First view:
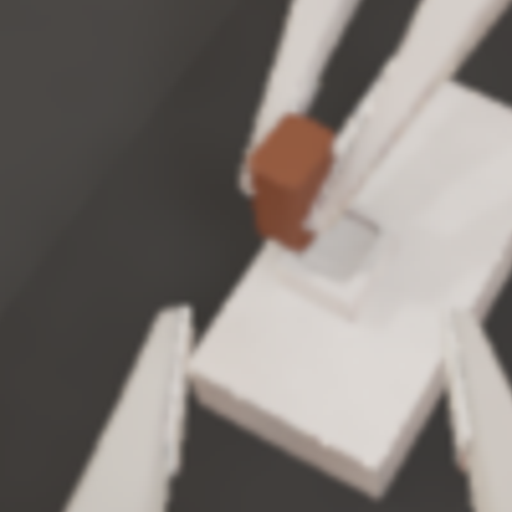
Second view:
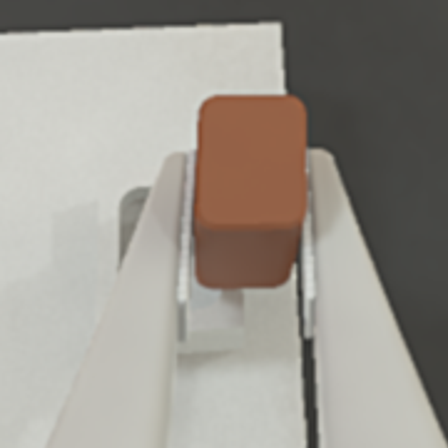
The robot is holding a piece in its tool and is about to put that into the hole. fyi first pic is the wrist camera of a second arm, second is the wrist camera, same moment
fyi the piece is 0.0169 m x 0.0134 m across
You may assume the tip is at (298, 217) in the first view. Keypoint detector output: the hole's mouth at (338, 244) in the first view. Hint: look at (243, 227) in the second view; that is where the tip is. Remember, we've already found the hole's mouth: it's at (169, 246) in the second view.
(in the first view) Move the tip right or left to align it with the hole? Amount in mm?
Right, 8.5 mm
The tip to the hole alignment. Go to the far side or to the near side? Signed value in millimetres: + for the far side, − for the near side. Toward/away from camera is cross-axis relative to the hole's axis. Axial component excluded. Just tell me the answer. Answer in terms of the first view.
-5.7
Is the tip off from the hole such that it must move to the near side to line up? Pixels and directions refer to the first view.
Yes
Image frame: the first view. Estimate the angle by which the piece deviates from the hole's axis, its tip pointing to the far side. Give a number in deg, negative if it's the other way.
-3
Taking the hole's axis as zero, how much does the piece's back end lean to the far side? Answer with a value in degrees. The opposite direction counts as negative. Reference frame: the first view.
3
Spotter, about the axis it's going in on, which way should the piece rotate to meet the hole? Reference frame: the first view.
Counterclockwise
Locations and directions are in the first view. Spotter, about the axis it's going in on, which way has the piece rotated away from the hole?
Clockwise
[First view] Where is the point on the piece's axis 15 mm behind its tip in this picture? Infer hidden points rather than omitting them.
(295, 183)
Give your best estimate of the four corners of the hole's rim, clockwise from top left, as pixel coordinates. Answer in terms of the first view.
(331, 201), (385, 227), (346, 288), (292, 260)
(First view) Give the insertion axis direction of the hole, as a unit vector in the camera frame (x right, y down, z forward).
[-0.04, 0.60, 0.80]
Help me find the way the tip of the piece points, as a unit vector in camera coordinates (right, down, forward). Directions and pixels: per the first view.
[-0.05, 0.64, 0.77]
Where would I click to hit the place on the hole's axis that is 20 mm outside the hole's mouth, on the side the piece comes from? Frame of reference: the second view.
(166, 194)
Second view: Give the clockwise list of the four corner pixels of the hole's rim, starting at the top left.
(118, 187), (219, 182), (223, 307), (116, 314)
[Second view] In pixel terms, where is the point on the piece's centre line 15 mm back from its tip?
(247, 194)
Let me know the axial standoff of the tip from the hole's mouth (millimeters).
4.3 mm
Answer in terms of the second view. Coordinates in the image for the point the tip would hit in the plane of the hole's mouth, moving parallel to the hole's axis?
(242, 238)
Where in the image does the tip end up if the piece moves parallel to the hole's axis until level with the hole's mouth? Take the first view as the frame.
(299, 226)
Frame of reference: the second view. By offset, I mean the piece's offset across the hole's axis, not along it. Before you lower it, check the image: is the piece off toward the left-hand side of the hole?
No
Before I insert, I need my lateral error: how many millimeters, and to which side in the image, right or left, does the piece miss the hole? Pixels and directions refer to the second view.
10.2 mm, right
